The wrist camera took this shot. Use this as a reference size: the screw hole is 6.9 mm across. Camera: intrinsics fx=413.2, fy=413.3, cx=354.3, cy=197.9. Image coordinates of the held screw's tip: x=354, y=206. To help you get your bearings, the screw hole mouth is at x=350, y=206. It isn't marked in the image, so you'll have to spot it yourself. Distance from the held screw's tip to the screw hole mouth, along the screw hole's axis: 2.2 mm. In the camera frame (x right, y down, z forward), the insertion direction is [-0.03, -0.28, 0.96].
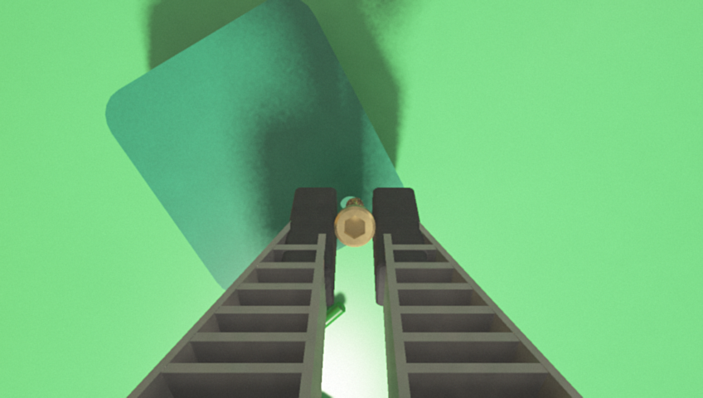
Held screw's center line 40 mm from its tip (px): x=354, y=225
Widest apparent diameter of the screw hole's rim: 21 px
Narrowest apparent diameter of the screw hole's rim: 20 px
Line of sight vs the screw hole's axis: 17°
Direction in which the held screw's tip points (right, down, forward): [0.00, -0.09, 1.00]
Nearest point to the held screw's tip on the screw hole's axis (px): x=350, y=208
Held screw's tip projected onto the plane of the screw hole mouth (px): x=354, y=204

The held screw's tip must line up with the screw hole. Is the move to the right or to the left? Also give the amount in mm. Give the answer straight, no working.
Left, 1 mm

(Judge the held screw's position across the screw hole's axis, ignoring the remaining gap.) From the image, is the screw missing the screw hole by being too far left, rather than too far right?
No

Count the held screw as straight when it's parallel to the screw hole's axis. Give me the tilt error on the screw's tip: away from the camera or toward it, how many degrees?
Away from the camera, 11°

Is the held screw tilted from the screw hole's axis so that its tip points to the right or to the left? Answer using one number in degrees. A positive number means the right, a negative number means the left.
1

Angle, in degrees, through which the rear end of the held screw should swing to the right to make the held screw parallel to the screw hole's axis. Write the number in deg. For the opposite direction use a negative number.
1
